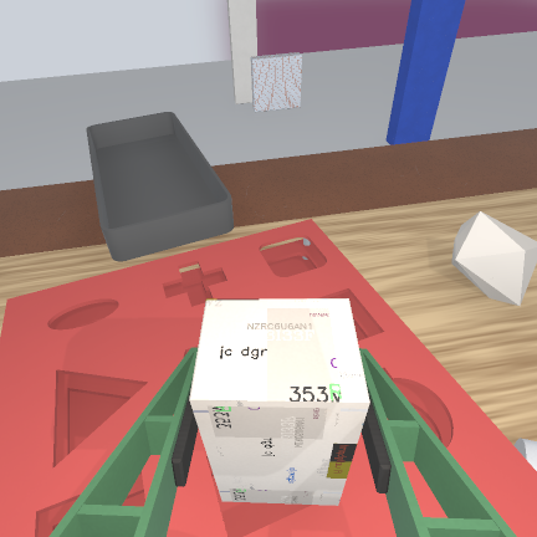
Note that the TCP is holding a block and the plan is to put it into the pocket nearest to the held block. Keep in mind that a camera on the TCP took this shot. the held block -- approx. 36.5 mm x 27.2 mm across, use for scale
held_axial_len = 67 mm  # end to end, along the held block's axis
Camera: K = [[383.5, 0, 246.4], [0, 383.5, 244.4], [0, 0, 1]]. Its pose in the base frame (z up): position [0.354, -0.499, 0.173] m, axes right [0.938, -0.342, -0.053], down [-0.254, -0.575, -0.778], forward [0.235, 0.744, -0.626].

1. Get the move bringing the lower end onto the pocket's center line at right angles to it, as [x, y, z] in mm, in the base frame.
[-4.7, 0.1, 0.0]
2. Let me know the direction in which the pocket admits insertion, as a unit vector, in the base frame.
[0.00, 0.00, -1.00]
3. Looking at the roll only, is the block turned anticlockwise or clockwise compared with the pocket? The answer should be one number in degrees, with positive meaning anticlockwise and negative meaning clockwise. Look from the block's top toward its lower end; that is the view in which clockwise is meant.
-23
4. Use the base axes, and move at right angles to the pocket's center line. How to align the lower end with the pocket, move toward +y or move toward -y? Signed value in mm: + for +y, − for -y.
0
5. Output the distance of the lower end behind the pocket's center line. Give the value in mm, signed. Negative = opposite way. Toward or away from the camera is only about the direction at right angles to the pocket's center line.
+2
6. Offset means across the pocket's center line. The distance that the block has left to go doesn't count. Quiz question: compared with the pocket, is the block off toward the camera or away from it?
Away from it
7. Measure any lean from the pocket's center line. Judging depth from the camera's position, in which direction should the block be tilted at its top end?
Away from the camera's position
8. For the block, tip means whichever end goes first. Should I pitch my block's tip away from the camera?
No.
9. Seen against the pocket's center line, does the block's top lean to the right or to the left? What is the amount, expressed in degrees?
0°
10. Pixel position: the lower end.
(278, 457)
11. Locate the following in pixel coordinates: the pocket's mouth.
(266, 475)
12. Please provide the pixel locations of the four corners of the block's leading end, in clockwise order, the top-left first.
(229, 417), (328, 419), (338, 506), (222, 501)
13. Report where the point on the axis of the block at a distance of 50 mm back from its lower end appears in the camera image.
(277, 381)
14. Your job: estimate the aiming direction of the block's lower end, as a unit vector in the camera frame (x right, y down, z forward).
[0.06, 0.75, 0.65]
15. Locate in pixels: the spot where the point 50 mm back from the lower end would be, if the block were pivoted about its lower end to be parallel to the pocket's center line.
(278, 375)
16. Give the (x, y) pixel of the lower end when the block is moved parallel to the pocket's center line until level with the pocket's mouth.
(278, 470)
